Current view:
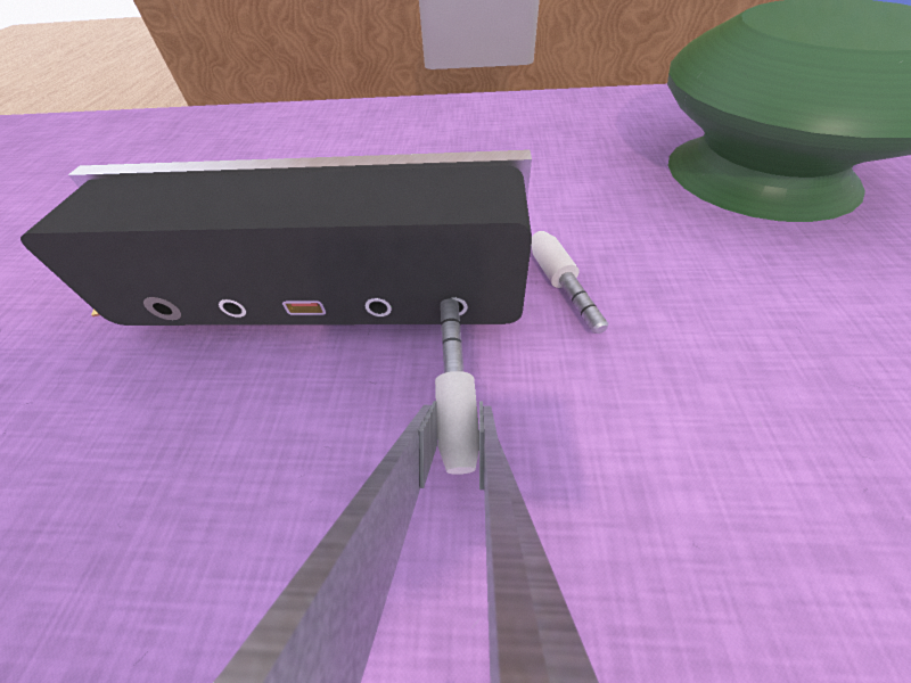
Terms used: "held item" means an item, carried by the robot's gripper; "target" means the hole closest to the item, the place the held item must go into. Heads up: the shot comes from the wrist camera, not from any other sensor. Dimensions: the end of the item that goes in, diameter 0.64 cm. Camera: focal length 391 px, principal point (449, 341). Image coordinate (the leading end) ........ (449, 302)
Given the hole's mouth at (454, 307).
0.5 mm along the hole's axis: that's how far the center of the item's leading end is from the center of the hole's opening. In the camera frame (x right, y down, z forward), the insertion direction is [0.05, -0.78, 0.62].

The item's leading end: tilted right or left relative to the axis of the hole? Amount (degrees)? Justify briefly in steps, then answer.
Leading end at (449, 302)
50 mm back along its center line: (459, 444)
If it were straight, that would be at (440, 436)
The difference has a component of 19.5 px right
At about 3.66 px/mm, that's 19.5 / 3.66 = 5.3 mm
Its tail end leans asin(5.3 / 50) = 6° that way, so its leading end points left
So: 6° left
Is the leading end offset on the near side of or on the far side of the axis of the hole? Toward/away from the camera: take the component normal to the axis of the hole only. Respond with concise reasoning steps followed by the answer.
Leading end at (449, 302), hole at (454, 307)
Gap along the axis ≈ 0.5 mm
Pushed straight in, it lands at (449, 301)
Its miss has a component of 5.6 px to the near side
Scale that way ≈ 2.0 px/mm
Offset = 5.6 / 2.0 = 2.8 mm
So: Near side
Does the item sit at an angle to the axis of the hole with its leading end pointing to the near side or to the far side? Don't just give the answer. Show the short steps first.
Leading end at (449, 302)
50 mm back along its center line: (459, 444)
If it were straight, that would be at (440, 436)
The difference has a component of 9.5 px to the far side
At about 1.56 px/mm, that's 9.5 / 1.56 = 6.1 mm
Its tail end leans asin(6.1 / 50) = 7° that way, so its leading end points to the near side
So: Near side
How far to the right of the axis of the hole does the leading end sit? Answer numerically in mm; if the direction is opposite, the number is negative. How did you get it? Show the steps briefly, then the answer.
Leading end at (449, 302), hole at (454, 307)
Gap along the axis ≈ 0.5 mm
Pushed straight in, it lands at (449, 301)
Its miss has a component of 5.4 px left
Scale that way ≈ 2.86 px/mm
Offset = 5.4 / 2.86 = 1.9 mm
So: -1.9
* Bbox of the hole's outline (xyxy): [444, 300, 463, 313]
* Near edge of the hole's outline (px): (454, 300)
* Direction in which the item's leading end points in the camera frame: [-0.06, -0.85, 0.52]
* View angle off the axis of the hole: 46°
